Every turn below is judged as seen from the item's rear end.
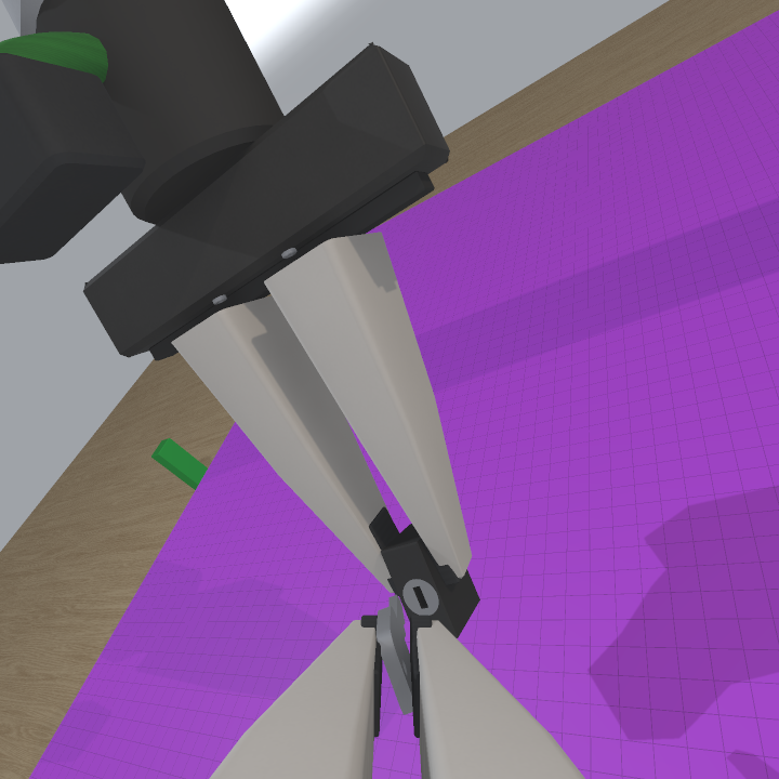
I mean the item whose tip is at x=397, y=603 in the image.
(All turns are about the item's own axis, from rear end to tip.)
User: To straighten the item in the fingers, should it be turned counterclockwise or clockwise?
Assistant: Clockwise
